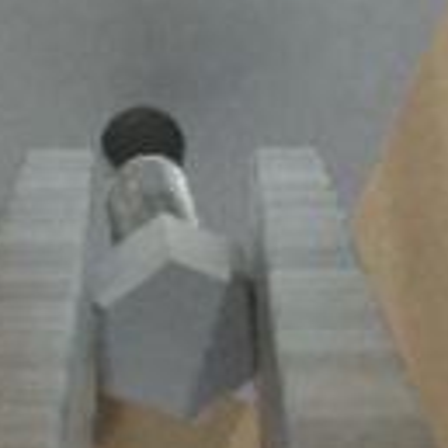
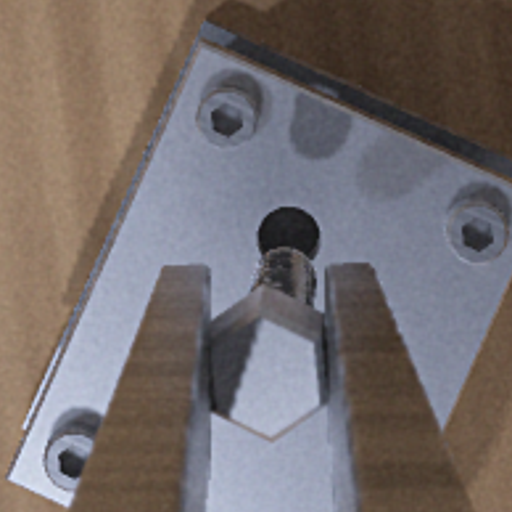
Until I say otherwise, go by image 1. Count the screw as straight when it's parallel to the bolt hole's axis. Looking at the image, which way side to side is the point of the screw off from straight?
Left

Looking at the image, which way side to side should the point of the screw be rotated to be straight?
Right

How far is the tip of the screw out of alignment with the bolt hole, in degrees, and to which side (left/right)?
5 degrees, left
